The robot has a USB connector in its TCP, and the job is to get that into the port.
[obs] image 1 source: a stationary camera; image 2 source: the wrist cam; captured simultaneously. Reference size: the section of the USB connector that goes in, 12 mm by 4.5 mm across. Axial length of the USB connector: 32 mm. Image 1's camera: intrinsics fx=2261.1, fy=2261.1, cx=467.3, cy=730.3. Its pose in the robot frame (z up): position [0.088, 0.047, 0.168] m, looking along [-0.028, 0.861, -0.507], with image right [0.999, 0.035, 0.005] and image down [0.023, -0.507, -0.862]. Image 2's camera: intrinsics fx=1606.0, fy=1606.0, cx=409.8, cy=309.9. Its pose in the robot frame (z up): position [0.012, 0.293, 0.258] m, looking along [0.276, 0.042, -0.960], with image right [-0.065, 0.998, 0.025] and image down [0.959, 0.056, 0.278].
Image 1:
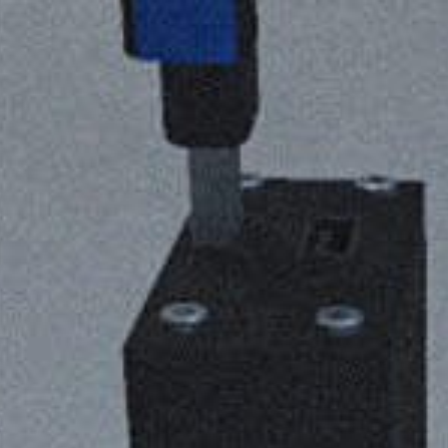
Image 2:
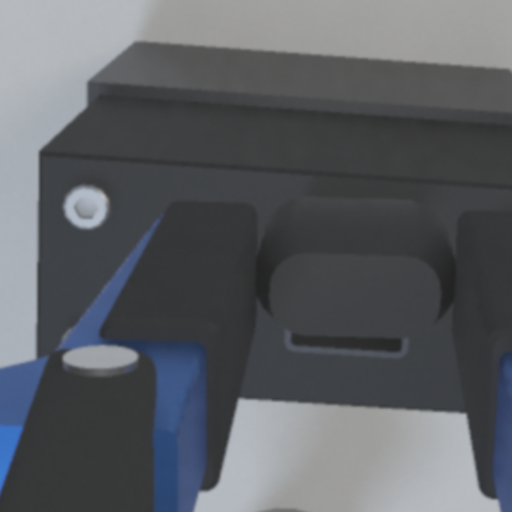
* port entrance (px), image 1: (330, 236)
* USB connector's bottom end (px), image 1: (218, 232)
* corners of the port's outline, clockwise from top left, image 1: (314, 218), (357, 219), (347, 255), (301, 254)
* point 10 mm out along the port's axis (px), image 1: (327, 148)
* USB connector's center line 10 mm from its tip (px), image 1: (213, 144)
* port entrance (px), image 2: (347, 327)
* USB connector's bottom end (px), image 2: (357, 217)
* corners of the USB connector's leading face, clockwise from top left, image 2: (303, 195), (413, 199), (411, 239), (302, 236)
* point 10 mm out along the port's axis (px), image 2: (346, 355)
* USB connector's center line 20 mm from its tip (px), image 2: (356, 263)
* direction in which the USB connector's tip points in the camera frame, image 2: [-0.02, -0.28, 0.96]
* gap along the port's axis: 0 mm
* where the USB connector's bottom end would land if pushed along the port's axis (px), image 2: (357, 217)
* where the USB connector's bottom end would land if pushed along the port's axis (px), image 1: (218, 233)
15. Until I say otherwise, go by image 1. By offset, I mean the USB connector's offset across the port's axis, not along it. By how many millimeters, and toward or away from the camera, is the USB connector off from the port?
2 mm away from the camera.
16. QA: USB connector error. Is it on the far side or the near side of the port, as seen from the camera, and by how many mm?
Far side, 2 mm
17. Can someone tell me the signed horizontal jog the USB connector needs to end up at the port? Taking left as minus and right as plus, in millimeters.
+12 mm
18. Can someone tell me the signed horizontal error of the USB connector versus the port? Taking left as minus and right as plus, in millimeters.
-12 mm
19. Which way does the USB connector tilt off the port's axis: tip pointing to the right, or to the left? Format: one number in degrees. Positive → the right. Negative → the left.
0
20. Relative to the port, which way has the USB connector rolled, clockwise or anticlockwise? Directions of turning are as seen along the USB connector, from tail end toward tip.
anticlockwise
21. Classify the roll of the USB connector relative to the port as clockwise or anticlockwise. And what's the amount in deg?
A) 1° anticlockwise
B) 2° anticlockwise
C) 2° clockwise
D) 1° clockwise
B
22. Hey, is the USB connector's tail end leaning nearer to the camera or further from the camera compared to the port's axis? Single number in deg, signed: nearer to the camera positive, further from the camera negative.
0
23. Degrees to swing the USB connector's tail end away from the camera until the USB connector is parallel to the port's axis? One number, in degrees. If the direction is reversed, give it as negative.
0
